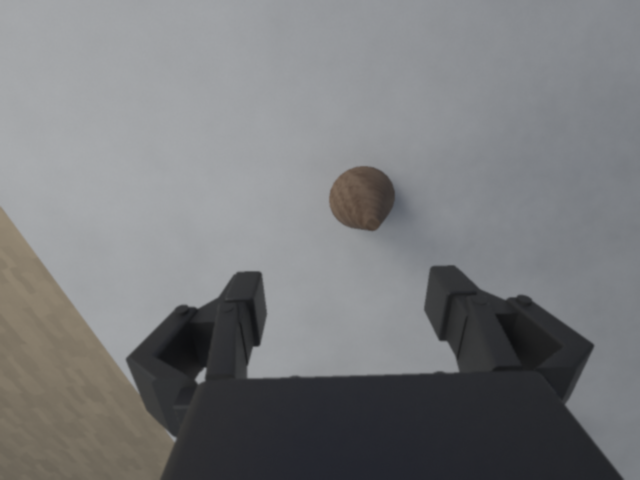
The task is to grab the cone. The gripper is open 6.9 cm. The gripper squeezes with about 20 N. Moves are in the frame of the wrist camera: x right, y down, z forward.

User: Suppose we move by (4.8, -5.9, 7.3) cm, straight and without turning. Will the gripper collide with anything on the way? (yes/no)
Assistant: yes

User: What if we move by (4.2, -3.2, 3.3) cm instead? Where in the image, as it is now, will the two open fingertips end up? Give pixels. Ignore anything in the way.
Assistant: (354, 223) and (483, 219)

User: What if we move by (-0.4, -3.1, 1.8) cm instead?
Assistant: (262, 223) and (405, 219)

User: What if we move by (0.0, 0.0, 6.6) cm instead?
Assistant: (283, 276) and (390, 272)

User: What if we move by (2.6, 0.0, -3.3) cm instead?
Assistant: (328, 311) and (543, 305)

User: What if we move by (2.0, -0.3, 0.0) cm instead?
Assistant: (311, 286) and (472, 281)

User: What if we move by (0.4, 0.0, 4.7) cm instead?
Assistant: (285, 279) and (404, 276)

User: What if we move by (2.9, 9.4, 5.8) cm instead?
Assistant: (329, 430) and (441, 426)

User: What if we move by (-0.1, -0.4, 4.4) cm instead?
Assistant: (276, 273) and (397, 269)
